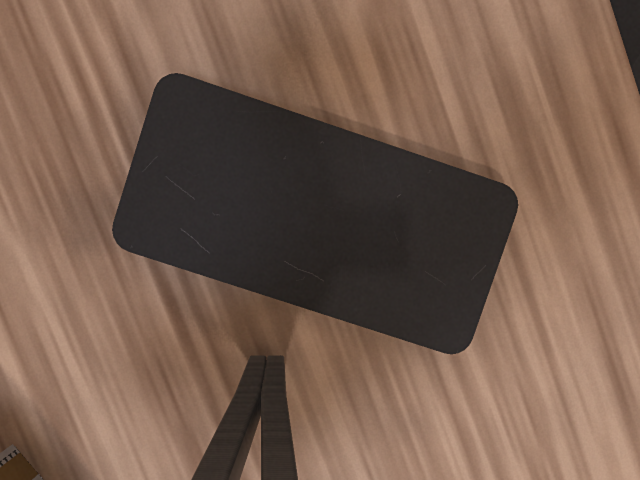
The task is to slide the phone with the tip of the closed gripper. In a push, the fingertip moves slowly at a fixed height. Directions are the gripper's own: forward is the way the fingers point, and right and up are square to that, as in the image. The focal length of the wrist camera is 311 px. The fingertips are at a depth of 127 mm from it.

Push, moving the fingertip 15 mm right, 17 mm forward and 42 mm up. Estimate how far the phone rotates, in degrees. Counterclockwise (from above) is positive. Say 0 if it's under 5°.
0

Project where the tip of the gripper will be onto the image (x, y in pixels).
(303, 257)

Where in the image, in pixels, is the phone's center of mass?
(317, 217)
